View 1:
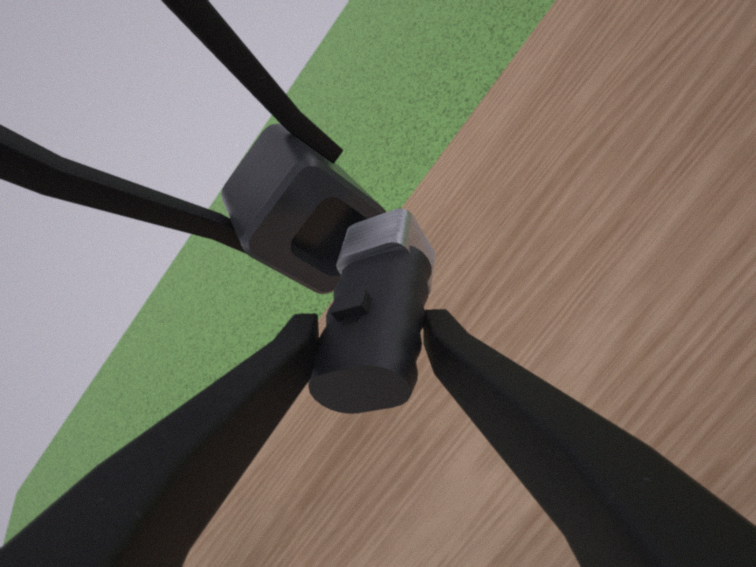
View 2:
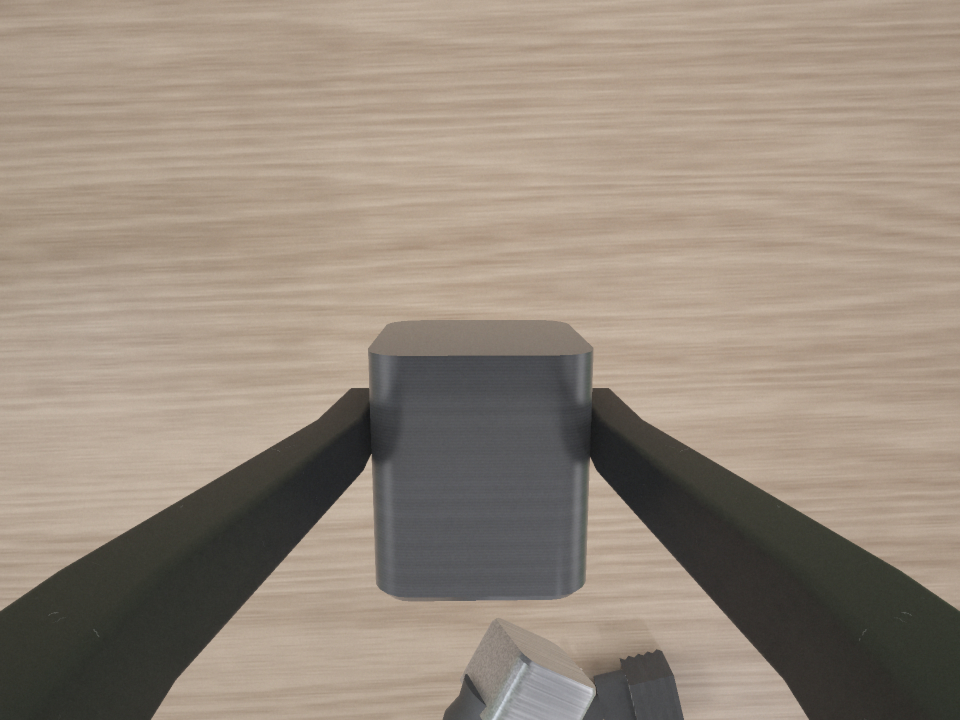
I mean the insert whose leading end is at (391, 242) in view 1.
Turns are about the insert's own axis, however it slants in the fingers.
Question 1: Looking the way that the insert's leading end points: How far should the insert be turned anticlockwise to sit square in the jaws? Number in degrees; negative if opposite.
-28

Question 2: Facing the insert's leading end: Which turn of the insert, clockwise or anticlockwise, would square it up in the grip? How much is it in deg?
anticlockwise, 28°

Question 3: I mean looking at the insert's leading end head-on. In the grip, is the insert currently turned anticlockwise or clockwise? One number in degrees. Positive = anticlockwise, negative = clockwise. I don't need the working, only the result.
-28
